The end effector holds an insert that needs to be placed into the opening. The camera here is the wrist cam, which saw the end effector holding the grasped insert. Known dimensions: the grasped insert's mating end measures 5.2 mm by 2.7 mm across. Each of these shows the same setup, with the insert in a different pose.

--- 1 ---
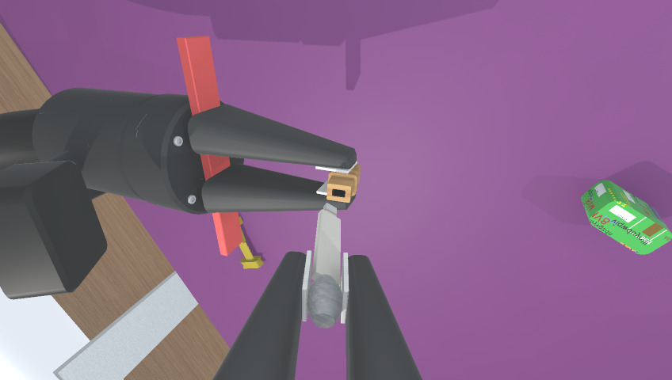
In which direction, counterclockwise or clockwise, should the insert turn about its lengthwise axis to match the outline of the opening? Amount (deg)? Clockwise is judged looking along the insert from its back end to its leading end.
30° counterclockwise
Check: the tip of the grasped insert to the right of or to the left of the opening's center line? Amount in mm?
1.3 mm left
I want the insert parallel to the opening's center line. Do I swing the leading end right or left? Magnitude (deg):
10° right
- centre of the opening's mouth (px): [338, 193]

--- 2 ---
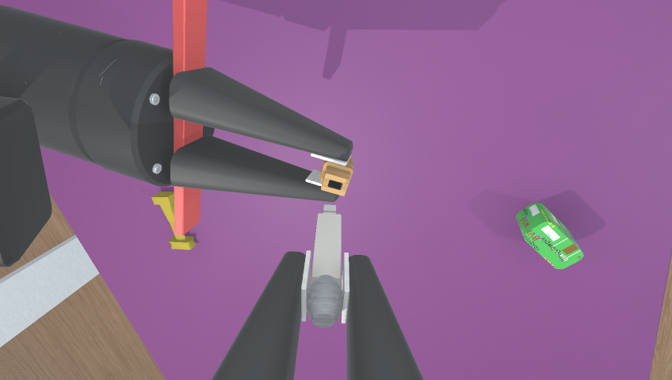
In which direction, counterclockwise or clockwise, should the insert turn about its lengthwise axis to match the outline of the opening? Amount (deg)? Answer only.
13° clockwise
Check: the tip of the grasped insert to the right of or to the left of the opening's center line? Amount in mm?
1.1 mm left
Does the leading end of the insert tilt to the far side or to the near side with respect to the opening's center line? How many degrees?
1° to the near side
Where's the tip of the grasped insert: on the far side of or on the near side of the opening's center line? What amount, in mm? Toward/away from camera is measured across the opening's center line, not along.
5.8 mm to the far side
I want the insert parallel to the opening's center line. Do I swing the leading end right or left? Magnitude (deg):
2° right
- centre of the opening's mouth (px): [335, 184]

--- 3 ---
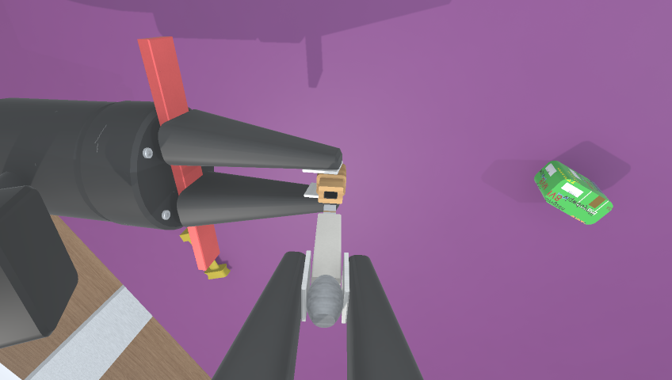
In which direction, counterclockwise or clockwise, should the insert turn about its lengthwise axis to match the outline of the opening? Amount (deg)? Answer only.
0°
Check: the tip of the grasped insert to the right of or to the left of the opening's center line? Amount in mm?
0.0 mm
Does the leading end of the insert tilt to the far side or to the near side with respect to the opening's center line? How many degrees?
0°
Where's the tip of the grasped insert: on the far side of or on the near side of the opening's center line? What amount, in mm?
0.0 mm
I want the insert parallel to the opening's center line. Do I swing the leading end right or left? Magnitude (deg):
0°
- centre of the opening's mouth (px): [330, 195]
